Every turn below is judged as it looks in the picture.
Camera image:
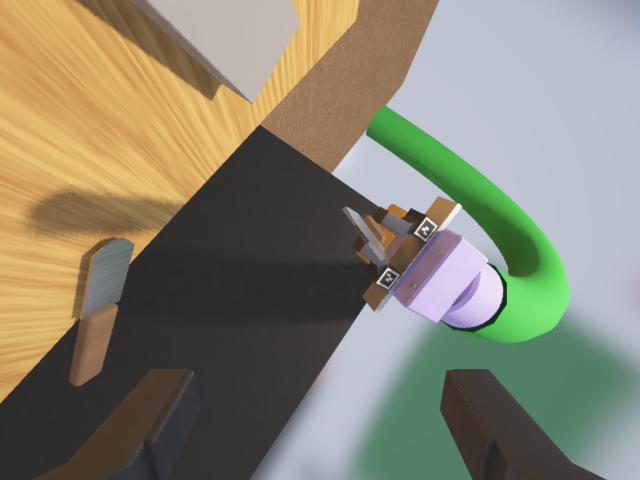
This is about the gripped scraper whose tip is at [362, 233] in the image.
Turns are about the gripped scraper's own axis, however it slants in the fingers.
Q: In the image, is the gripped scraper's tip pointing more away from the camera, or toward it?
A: Toward
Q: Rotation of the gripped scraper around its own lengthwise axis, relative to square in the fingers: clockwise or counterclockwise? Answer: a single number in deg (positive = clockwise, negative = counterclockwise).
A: +18
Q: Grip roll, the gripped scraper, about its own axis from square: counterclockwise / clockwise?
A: Clockwise
